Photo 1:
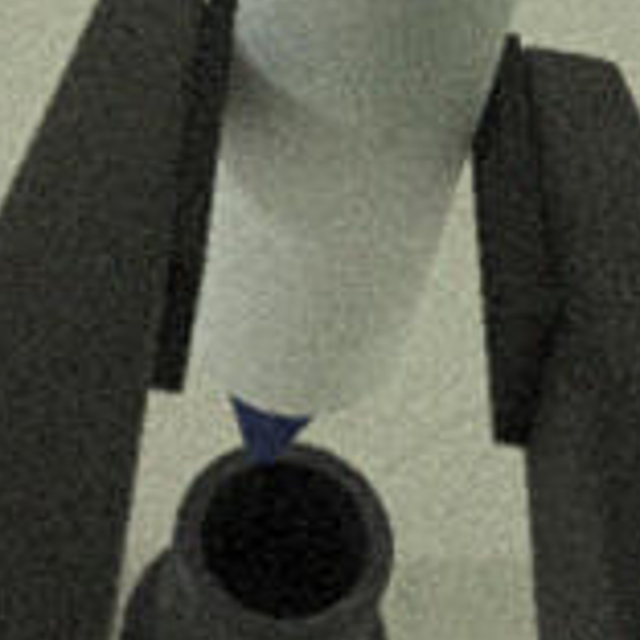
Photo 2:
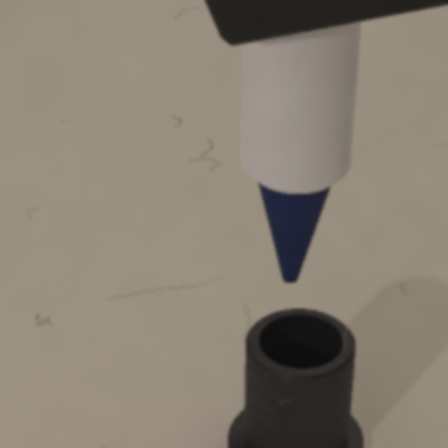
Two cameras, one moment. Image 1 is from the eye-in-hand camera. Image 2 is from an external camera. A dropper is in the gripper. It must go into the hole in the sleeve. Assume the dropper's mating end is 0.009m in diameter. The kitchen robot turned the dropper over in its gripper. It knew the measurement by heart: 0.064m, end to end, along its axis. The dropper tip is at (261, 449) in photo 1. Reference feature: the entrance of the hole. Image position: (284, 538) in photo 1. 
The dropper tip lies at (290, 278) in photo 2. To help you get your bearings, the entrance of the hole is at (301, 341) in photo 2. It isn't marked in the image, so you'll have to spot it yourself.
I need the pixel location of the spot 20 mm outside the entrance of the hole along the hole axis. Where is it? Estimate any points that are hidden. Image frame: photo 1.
(328, 384)

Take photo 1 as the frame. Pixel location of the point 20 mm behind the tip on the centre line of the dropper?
(305, 277)

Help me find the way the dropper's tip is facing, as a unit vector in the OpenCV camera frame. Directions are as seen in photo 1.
[-0.14, 0.60, 0.79]

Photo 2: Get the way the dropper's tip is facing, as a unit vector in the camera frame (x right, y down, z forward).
[-0.05, 0.71, 0.70]

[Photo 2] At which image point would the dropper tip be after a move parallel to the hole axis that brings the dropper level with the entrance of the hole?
(286, 352)

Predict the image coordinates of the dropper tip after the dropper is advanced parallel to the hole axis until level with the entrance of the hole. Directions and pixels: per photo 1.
(240, 532)

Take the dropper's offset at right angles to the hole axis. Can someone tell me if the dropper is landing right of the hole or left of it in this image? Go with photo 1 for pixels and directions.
It's landing left of it.

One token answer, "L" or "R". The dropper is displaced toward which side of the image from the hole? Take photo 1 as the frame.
L

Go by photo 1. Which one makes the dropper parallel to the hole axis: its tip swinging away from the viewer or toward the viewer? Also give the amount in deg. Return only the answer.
0°

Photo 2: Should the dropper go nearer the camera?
No
